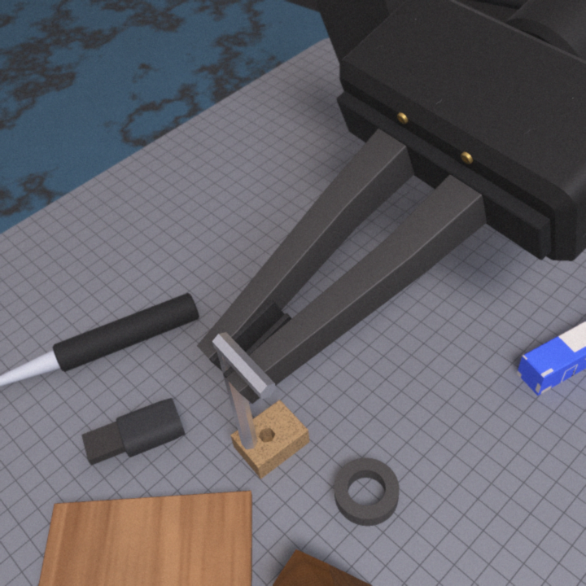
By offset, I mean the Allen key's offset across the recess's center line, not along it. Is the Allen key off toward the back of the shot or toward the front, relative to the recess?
Toward the front
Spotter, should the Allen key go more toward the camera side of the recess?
No
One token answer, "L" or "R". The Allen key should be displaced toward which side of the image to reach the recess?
R
